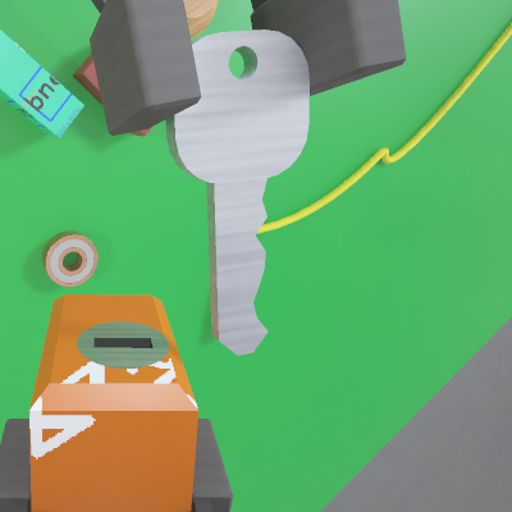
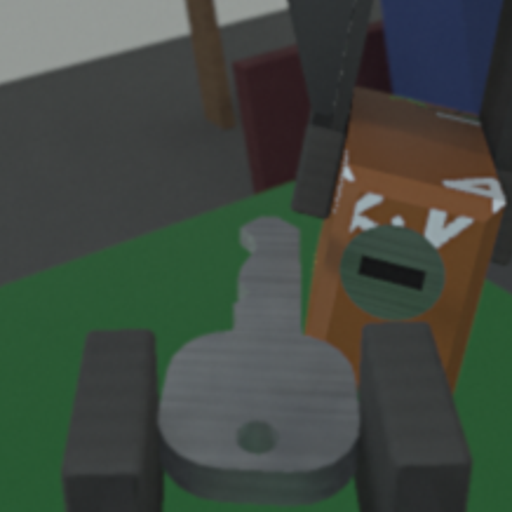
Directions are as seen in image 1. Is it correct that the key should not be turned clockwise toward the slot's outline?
No
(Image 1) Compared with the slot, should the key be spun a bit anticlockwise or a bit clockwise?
clockwise
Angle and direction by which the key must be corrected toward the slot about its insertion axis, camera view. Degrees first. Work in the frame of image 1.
10.5° clockwise
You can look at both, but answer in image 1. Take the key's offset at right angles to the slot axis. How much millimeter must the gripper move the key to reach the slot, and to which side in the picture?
18.0 mm to the left
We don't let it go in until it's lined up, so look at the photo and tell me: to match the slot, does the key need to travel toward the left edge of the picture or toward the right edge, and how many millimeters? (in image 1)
Toward the left edge, 18.0 mm
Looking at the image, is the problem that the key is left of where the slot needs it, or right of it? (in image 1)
It's right of it.
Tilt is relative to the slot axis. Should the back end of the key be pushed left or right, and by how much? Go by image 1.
Right, 5.9°
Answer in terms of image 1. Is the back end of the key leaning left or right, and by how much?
Left, 5.9°
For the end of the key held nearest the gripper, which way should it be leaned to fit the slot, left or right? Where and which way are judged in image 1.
right
